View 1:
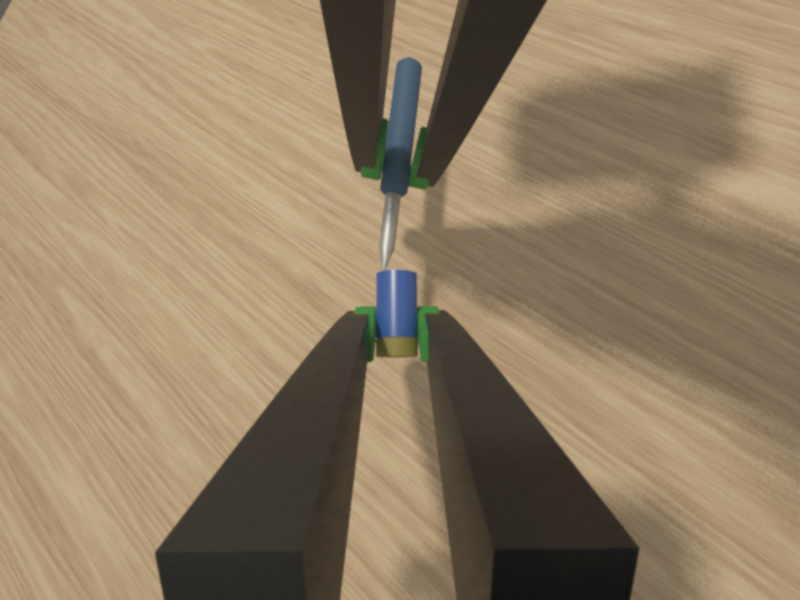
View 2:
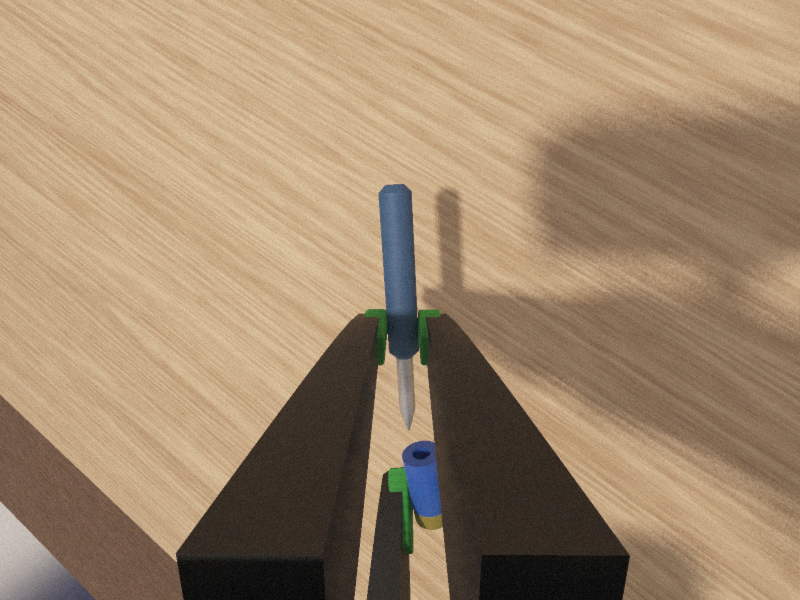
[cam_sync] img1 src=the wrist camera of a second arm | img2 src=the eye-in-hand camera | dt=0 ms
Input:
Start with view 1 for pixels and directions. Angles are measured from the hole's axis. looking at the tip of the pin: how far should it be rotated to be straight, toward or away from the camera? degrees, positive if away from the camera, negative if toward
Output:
+4°
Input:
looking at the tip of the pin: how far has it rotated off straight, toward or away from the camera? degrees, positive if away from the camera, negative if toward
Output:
-4°
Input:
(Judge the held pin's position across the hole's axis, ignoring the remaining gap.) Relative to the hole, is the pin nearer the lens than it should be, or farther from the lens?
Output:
Farther
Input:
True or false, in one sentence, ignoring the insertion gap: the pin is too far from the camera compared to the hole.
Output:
True, it is too far from the camera.
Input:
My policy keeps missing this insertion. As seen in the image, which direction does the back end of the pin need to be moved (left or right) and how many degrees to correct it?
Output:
Left, 7 degrees
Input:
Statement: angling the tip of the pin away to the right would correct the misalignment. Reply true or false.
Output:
true
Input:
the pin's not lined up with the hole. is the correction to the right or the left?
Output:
to the right
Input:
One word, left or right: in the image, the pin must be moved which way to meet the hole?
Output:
right
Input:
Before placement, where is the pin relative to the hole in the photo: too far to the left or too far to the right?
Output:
It's too far to the left.
